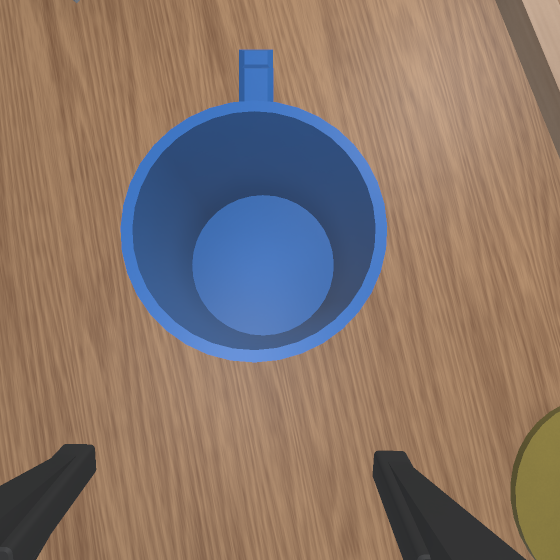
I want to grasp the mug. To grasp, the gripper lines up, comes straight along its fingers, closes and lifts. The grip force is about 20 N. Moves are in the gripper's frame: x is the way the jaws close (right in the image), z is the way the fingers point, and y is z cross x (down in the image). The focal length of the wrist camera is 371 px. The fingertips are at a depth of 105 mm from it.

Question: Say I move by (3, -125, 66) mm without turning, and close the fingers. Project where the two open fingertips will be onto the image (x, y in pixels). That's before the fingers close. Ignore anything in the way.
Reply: (165, 69) and (359, 75)

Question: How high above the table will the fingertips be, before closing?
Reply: 52 mm

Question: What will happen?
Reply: It's held firmly, and lifts cleanly.
